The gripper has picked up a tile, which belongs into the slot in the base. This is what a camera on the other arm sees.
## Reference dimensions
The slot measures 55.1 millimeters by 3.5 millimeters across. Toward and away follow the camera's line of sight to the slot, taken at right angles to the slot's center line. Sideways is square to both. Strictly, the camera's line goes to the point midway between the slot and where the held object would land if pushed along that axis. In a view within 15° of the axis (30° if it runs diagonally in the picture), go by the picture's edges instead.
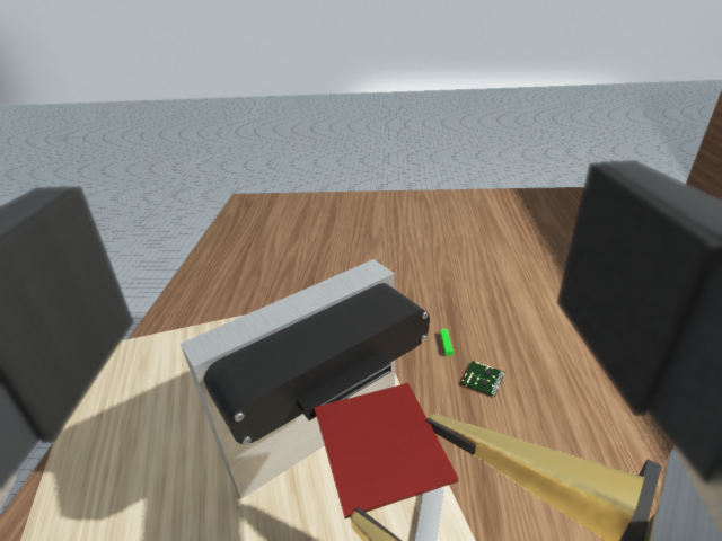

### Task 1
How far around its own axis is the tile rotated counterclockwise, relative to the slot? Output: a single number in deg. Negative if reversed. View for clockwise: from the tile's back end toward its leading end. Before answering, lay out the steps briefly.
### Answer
Across its leading end, its midline runs from [314, 408] to [407, 384]
Matched to the slot, that would run from [314, 409] to [407, 383]
So it's rolled about 1° clockwise
Final answer: -1
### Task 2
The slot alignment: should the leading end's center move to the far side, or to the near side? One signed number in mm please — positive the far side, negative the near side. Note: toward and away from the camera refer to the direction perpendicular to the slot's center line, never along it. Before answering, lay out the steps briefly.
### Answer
Leading end at [362, 396], slot at [352, 391]
Gap along the axis ≈ 9.7 mm
Pushed straight in, it lands at [352, 385]
Its miss has a component of 4.4 px to the near side
Scale that way ≈ 1.0 px/mm
Offset = 4.4 / 1.0 = 4.4 mm
Final answer: 4.4
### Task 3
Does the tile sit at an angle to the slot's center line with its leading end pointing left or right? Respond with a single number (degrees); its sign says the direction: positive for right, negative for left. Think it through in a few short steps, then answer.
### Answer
Leading end at [362, 396]
50 mm back along its center line: [394, 476]
If it were straight, that would be at [424, 461]
The difference has a component of 31.7 px left
At about 2.18 px/mm, that's 31.7 / 2.18 = 14.5 mm
Its back end leans asin(14.5 / 50) = 17° that way, so its leading end points right
Final answer: 17
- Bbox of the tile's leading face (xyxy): [314, 382, 408, 410]
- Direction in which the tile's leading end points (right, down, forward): [-0.30, -0.52, 0.80]
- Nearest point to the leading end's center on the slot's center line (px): [362, 402]
